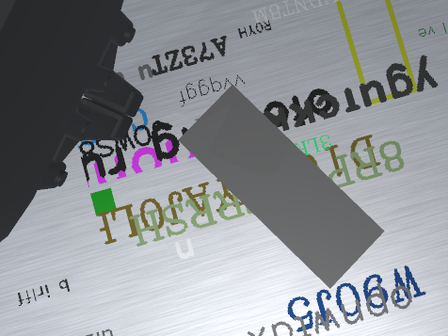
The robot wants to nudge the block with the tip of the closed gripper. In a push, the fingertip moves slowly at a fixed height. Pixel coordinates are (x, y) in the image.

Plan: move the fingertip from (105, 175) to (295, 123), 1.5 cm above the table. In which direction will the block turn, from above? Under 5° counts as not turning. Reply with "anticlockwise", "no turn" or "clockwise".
clockwise
